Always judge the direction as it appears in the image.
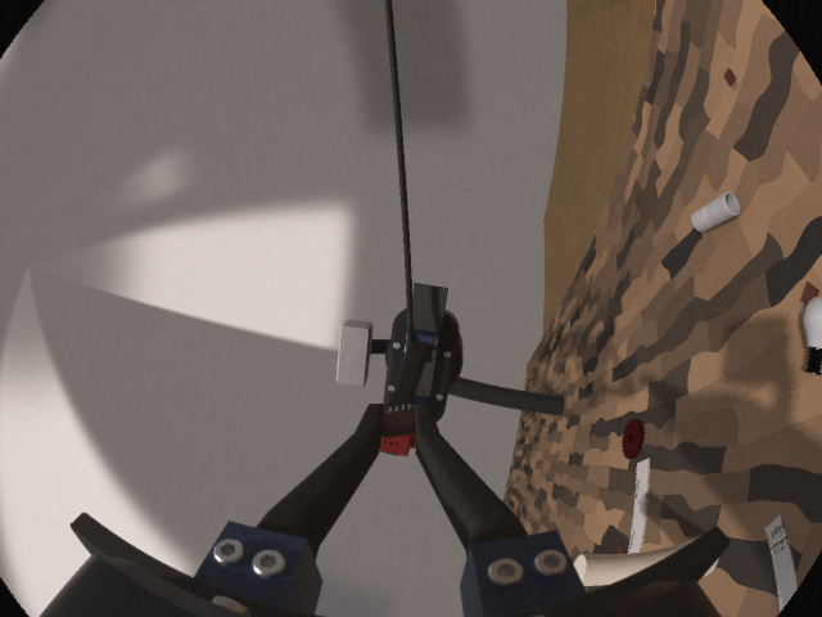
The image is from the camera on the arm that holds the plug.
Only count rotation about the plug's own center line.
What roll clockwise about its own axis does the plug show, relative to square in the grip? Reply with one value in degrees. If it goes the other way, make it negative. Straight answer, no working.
-12

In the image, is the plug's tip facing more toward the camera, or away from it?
Away
